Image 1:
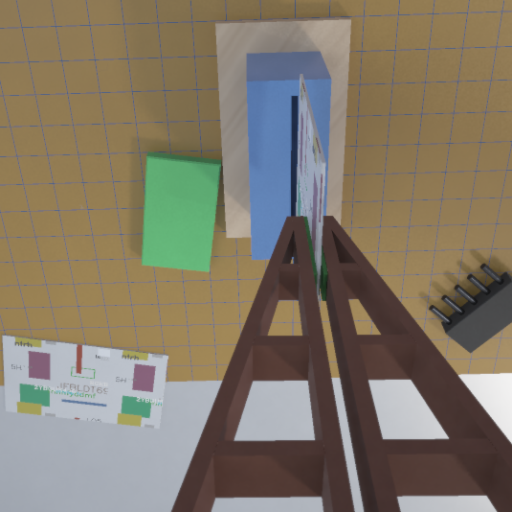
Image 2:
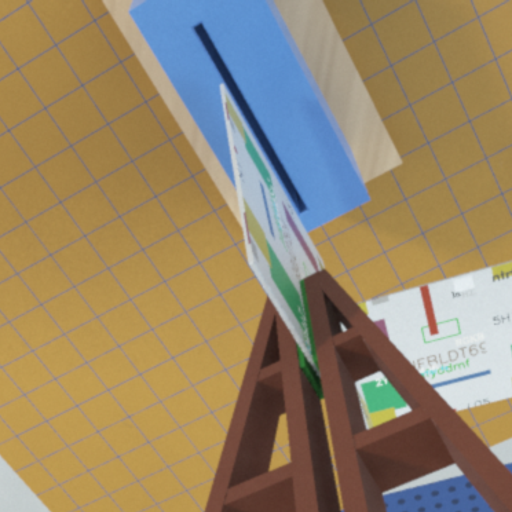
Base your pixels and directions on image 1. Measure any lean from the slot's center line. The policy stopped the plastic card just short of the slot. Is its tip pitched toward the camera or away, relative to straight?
Its tip is pitched away from the camera.
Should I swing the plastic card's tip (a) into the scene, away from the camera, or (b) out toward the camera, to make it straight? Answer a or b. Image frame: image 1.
b
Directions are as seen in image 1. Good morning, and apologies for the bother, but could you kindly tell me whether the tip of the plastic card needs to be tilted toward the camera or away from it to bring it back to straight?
Toward
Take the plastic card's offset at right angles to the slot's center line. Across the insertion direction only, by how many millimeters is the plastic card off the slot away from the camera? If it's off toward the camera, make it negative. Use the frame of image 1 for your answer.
-10.8 mm
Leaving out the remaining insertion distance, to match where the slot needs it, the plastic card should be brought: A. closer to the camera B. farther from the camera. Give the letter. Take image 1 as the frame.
B
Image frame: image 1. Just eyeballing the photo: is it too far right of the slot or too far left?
It's too far right.
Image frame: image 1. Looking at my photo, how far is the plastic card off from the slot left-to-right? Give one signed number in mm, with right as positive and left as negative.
+2.7 mm
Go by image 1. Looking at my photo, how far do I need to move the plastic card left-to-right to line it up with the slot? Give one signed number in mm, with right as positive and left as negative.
-2.7 mm
